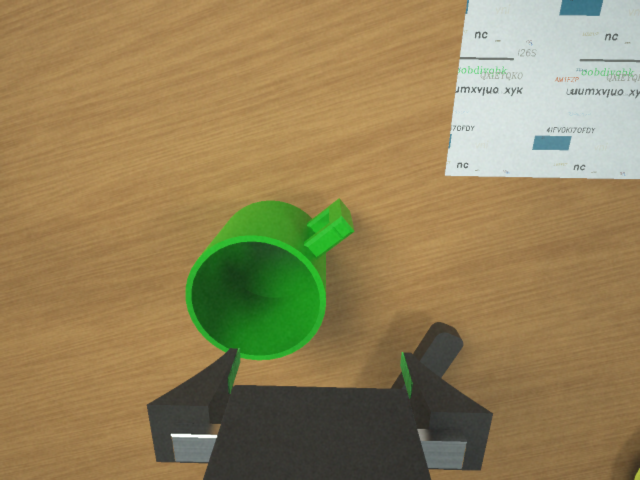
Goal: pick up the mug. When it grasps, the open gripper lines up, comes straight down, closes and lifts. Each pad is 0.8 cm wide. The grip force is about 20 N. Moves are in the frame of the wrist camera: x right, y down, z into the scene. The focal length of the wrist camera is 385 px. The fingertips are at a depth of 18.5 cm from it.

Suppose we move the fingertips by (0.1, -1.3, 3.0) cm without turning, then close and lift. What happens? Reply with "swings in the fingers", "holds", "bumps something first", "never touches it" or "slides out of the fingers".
never touches it

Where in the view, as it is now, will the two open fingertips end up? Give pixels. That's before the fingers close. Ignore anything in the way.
(253, 315) and (391, 319)

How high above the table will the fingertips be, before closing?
8.5 cm

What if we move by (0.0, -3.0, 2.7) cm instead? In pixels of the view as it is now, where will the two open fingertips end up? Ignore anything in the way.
(250, 285) and (390, 288)

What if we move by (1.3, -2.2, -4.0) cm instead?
(253, 328) and (458, 333)
